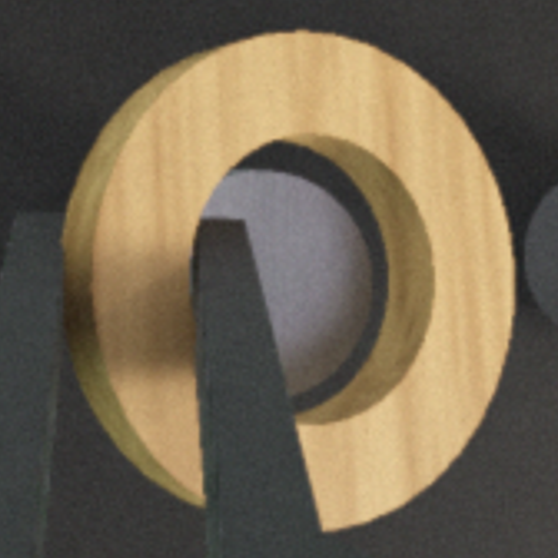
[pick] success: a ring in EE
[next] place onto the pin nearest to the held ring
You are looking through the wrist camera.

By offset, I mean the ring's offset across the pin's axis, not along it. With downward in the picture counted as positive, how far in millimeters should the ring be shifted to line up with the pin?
+1.3 mm
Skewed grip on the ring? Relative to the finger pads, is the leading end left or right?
left
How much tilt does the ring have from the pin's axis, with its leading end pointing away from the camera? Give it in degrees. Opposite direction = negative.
-14
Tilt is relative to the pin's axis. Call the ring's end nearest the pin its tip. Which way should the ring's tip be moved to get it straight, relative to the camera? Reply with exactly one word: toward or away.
away
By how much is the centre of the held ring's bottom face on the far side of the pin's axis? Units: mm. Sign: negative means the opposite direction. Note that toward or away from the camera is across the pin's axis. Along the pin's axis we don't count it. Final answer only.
-1.9
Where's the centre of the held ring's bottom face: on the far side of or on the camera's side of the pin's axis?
camera's side
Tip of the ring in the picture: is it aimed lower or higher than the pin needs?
lower
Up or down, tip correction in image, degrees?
Up 9°
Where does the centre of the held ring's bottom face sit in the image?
[274, 277]
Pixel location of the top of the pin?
[261, 285]
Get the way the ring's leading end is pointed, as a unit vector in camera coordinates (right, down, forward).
[-0.40, 0.09, 0.91]
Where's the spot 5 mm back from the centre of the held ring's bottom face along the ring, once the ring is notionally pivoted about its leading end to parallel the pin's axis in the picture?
[287, 281]
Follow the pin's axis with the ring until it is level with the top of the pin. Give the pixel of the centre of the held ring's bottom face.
[249, 269]
